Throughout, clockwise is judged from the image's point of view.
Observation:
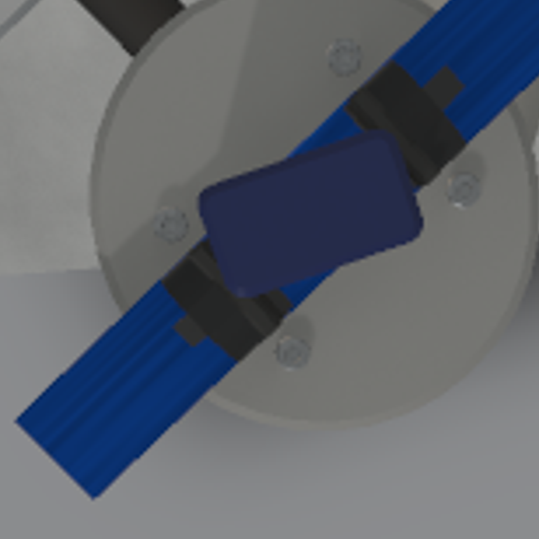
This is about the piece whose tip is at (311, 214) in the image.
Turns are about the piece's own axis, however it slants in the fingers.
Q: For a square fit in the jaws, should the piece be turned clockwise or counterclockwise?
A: counterclockwise
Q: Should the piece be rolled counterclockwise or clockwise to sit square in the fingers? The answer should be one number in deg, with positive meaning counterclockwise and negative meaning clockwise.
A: +24
